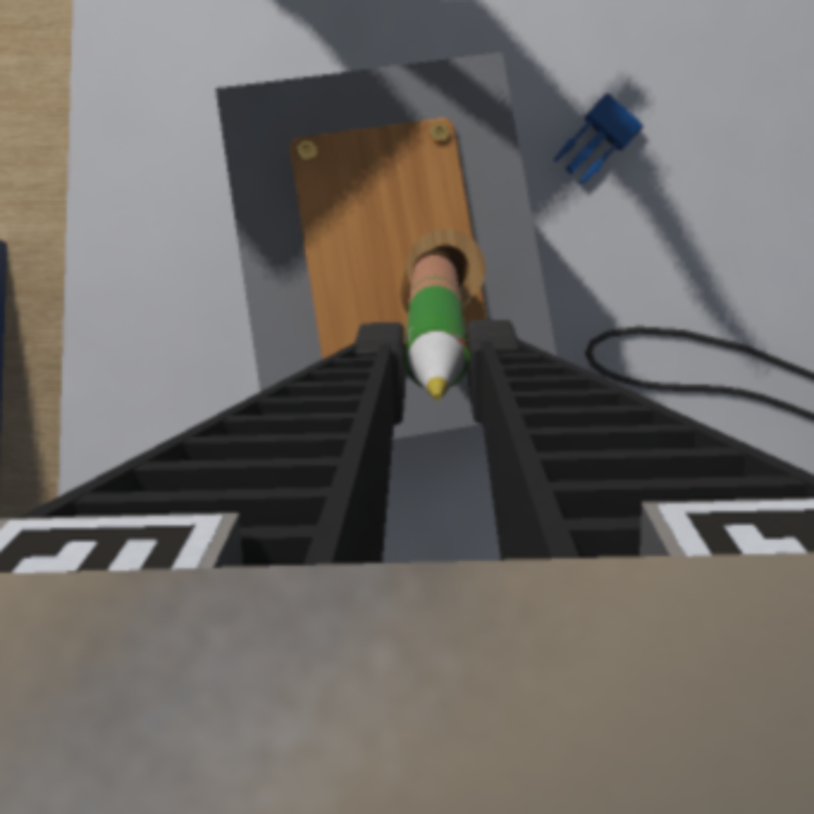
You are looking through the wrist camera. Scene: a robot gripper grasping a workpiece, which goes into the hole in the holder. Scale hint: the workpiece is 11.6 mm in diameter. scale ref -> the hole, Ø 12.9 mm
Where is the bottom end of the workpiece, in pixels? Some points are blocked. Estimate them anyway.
x=434, y=270

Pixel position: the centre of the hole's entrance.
x=446, y=267

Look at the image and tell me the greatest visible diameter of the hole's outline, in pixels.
46

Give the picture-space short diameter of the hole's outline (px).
45

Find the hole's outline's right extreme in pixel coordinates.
x=469, y=267

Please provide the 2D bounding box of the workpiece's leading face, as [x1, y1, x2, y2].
[416, 252, 451, 287]

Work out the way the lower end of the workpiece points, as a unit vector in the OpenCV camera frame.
[-0.01, -0.26, 0.97]

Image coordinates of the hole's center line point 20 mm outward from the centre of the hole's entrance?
x=453, y=252

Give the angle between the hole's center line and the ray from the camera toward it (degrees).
12.2

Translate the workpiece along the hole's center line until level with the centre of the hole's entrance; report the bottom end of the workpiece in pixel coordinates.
x=433, y=273

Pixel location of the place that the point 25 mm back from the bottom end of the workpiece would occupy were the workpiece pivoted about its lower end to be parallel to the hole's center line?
x=442, y=251

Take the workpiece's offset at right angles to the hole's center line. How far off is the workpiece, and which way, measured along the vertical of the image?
2 mm toward the bottom

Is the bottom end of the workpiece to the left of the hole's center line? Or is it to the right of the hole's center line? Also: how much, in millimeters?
4 mm left

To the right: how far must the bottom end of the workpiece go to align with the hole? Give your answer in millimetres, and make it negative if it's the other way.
4

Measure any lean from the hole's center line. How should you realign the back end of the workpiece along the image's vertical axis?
Tilt it up

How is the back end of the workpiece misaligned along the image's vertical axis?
Tilted down

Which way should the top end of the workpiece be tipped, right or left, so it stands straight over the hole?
It should be tipped right.

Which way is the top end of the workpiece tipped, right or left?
It's tipped left.

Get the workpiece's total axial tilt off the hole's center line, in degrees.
21.4

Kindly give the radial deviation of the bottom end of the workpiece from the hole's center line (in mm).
4
